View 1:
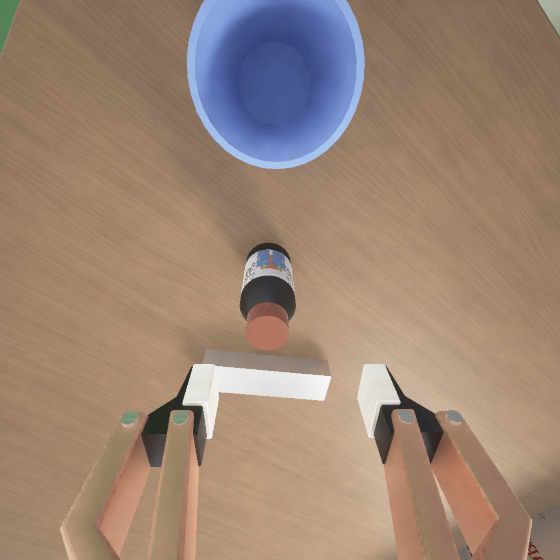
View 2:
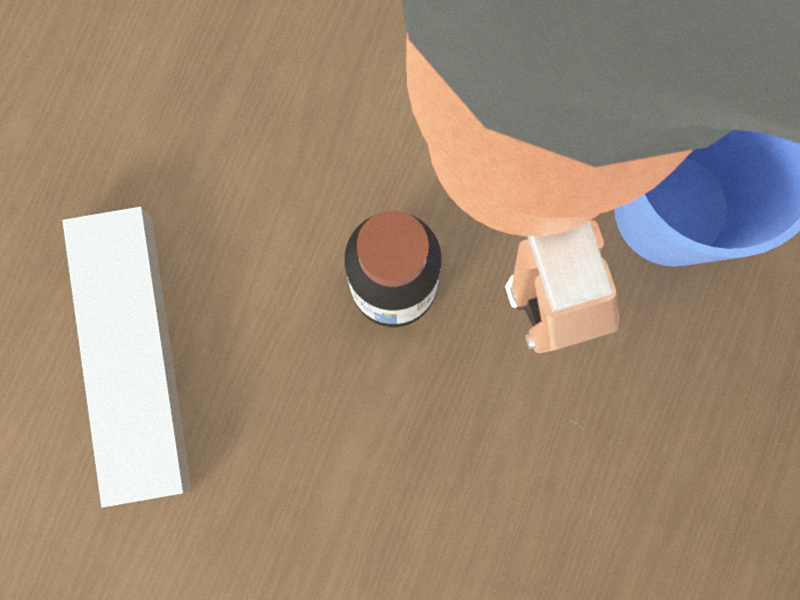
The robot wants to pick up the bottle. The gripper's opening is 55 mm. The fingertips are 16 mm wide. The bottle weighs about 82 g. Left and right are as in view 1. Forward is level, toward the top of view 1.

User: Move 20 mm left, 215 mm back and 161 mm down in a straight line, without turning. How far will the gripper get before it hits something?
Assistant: All the way
